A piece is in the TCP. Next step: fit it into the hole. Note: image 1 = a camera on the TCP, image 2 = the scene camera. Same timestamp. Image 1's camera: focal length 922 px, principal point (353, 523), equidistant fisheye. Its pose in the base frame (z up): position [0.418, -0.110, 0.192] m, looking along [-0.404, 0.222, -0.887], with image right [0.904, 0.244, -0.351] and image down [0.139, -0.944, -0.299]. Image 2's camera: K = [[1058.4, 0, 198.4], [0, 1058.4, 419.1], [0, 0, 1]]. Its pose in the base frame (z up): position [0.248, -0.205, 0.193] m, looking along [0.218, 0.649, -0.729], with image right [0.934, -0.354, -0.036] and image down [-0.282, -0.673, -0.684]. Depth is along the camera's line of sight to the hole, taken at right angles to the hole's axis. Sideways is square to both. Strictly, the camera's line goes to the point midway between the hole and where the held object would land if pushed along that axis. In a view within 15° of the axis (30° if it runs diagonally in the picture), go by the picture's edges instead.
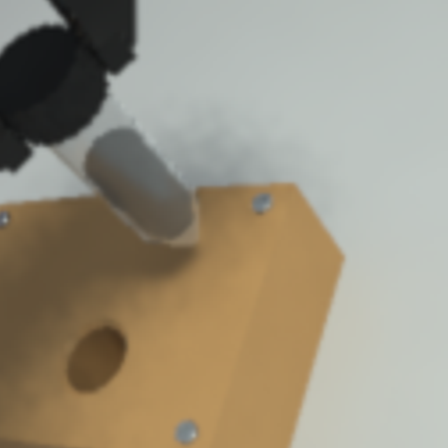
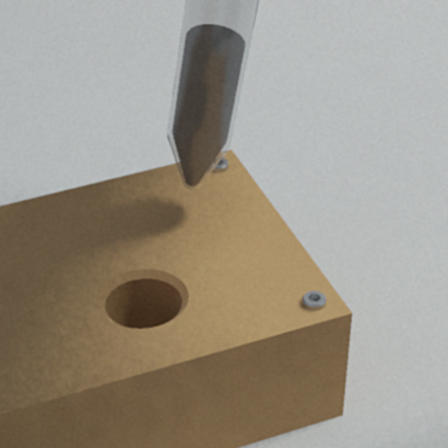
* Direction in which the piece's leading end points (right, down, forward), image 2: [-0.14, 0.63, 0.76]
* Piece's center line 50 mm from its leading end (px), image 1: (65, 105)
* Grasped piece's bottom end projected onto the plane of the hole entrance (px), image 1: (204, 253)
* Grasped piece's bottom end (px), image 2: (191, 184)

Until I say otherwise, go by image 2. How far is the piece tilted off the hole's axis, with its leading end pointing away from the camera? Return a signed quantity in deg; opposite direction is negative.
4

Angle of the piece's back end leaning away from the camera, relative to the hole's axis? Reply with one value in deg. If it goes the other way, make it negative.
-4
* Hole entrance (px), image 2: (143, 298)

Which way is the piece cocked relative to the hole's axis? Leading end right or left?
Left

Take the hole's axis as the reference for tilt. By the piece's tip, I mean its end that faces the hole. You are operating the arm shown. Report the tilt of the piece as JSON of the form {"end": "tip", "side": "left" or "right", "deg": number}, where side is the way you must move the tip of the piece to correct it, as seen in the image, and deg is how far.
{"end": "tip", "side": "right", "deg": 10}
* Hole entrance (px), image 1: (92, 356)
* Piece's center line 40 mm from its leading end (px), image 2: (220, 10)
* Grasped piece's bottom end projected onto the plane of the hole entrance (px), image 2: (192, 206)
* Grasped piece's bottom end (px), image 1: (191, 238)

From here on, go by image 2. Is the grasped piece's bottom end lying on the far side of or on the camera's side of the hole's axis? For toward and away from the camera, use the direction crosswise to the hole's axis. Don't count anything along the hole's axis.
Far side

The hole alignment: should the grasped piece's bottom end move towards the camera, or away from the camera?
Towards
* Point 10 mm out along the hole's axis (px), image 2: (139, 257)
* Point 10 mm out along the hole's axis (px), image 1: (63, 334)

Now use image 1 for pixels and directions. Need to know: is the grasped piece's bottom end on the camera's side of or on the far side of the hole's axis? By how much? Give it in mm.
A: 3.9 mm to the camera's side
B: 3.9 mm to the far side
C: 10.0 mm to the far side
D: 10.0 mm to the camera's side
A

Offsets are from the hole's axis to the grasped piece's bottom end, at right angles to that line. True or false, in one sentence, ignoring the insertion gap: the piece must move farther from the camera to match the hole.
True, it must move farther from the camera.
